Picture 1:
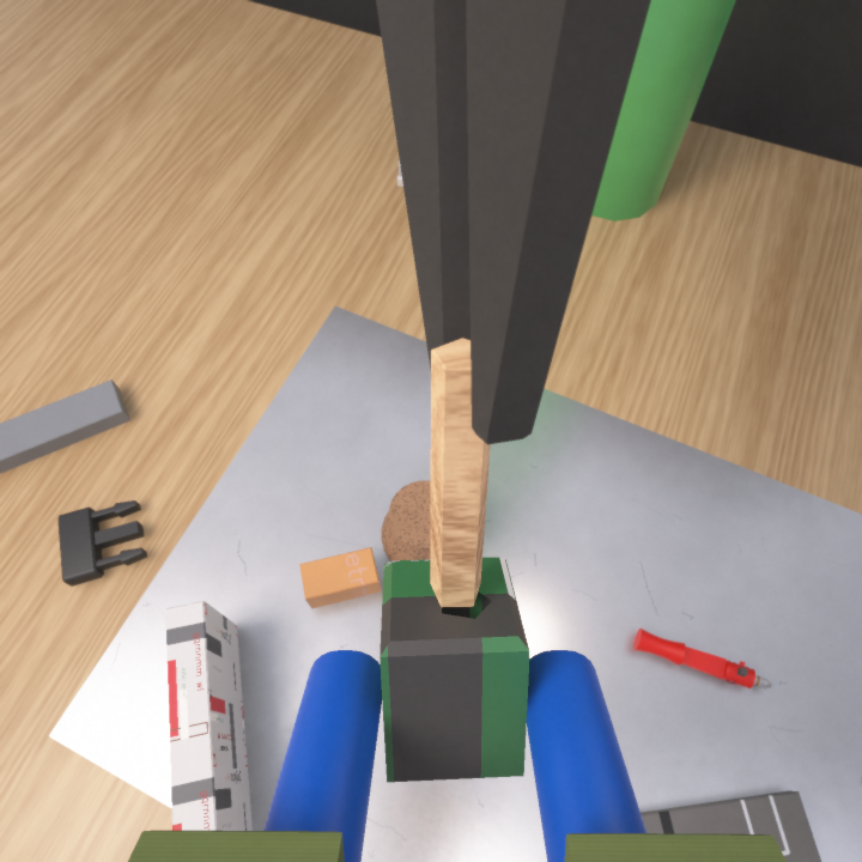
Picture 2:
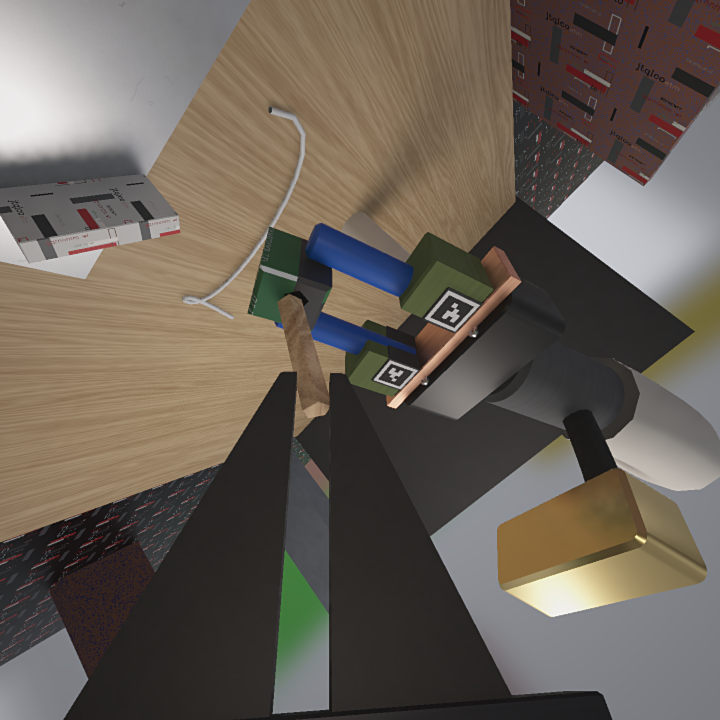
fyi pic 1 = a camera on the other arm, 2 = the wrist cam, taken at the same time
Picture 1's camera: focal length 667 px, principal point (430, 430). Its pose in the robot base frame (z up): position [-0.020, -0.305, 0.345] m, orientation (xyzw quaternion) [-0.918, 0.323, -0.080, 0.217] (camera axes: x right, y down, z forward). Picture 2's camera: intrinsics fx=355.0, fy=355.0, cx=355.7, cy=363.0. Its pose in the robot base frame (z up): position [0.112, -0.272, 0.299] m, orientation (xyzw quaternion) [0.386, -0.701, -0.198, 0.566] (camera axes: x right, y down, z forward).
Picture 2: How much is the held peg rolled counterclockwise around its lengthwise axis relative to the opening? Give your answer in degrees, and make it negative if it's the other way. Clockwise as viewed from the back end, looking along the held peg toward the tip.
17
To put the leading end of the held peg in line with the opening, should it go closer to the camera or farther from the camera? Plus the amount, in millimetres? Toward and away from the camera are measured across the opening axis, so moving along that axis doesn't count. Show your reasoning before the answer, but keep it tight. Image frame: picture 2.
Picture 2: tip at (289, 303), opening at (295, 300)
Picture 1: tip at (456, 590), opening at (463, 602)
Let g be the gap along the axis, d the offset away from picture 2's camera, and s the offset to the right in picture 2
s ≈ -2.1 mm
In picture 2 it looks 1.2 mm out along the axis: 0.62 g + 0.79 d + 0.01 s = 1.2
In picture 1 it looks 1.9 mm out along the axis: 0.81 g - 0.17 d - 0.57 s = 1.9
Solving: g = 1.0 mm, d = 0.7 mm
Answer: 0.7 mm closer
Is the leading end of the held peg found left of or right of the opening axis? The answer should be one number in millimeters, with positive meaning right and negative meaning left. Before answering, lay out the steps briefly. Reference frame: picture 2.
Tip at (289, 303), opening at (295, 300)
Gap along the axis ≈ 1.0 mm
Pushed straight in, it lands at (289, 301)
Its miss has a component of 6.0 px left
Scale that way ≈ 2.83 px/mm
Offset = 6.0 / 2.83 = 2.1 mm
Answer: -2.1
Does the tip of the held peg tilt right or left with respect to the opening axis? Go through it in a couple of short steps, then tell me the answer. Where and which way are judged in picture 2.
Tip at (289, 303)
30 mm back along its center line: (306, 368)
If it were straight, that would be at (282, 365)
The difference has a component of 24.4 px right
At about 3.31 px/mm, that's 24.4 / 3.31 = 7.4 mm
Its back end leans asin(7.4 / 30) = 14° that way, so its tip points left
Answer: Left
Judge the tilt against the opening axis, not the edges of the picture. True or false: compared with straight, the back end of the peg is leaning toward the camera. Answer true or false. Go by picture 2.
false
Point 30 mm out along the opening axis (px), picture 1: (464, 435)
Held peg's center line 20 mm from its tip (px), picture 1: (459, 502)
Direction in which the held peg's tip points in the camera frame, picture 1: [0.00, 0.81, 0.59]
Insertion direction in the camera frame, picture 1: [0.02, 0.93, 0.37]
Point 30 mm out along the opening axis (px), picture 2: (289, 361)
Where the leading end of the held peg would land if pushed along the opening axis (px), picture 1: (456, 595)
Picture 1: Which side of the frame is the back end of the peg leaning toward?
Right
